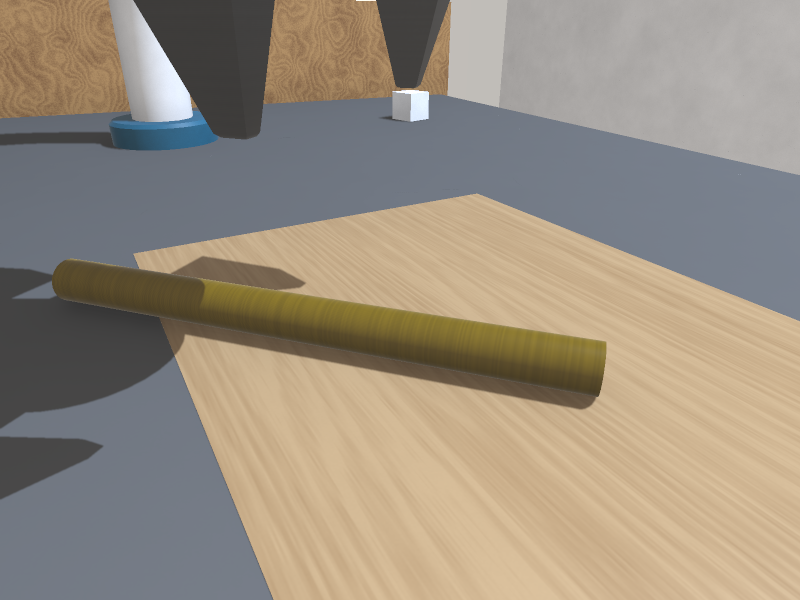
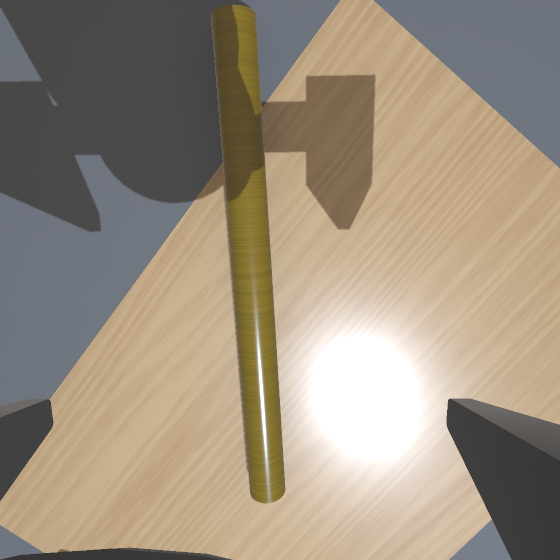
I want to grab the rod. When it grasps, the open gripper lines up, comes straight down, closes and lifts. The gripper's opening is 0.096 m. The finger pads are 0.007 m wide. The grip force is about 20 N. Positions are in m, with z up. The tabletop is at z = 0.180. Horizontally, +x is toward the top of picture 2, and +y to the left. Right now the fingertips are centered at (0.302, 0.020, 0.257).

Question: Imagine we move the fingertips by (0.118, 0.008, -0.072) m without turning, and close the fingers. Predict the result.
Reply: It's held firmly, and lifts cleanly.
